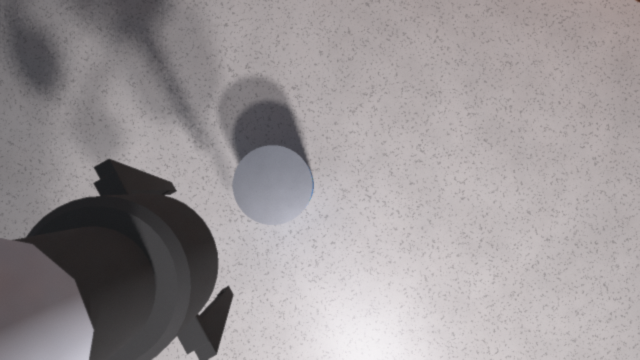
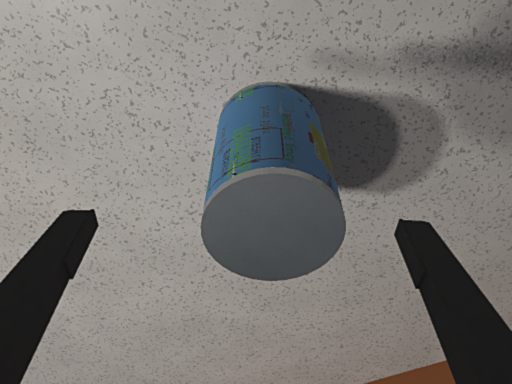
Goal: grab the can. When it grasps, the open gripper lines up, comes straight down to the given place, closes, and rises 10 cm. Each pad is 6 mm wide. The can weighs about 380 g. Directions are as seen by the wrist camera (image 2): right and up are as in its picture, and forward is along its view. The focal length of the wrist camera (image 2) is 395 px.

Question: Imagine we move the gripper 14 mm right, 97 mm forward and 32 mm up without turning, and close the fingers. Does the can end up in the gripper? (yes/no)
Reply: no
